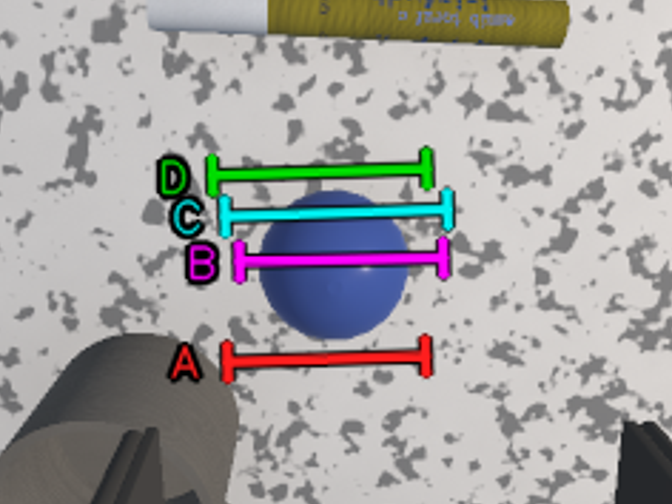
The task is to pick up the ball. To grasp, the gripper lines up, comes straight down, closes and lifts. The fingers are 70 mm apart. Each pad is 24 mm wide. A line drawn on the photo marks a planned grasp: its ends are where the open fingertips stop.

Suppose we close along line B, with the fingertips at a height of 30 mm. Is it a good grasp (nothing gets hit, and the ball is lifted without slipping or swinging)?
Yes.
